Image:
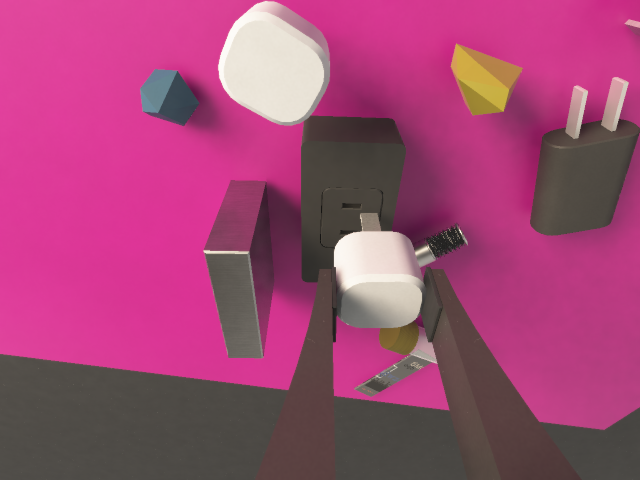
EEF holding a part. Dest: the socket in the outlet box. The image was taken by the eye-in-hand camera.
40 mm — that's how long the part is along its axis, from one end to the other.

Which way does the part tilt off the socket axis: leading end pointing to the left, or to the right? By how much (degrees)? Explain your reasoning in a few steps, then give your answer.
Leading end at x=367, y=227
30 mm back along its center line: x=376, y=282
If it were straight, that would be at x=376, y=282
The difference has a component of 0.7 px to the right
At about 3.11 px/mm, that's 0.7 / 3.11 = 0.2 mm
Its back end leans asin(0.2 / 30) = 0° that way
Answer: 0°
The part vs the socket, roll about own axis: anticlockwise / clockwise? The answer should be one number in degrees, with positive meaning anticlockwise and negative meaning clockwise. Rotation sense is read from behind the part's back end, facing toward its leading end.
+2
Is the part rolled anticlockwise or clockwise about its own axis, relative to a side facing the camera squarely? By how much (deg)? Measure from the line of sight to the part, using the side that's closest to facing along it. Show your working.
Across its leading end, its midline runs from x=359, y=227 to x=375, y=227
Square to the camera, that would run from x=359, y=229 to x=375, y=226
So it's rolled about 12° clockwise
Answer: 12° clockwise
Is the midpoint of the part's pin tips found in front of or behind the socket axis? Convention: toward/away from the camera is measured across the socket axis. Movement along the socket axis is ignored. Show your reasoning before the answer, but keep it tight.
Leading end at x=367, y=227, socket at x=350, y=220
Gap along the axis ≈ 2.1 mm
Pushed straight in, it lands at x=366, y=224
Its miss has a component of 6.2 px away from the viewer
Scale that way ≈ 2.07 px/mm
Offset = 6.2 / 2.07 = 3.0 mm
Answer: Behind
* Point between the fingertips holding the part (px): x=378, y=284
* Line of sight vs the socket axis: 36°
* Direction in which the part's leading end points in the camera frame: [-0.01, -0.62, 0.78]
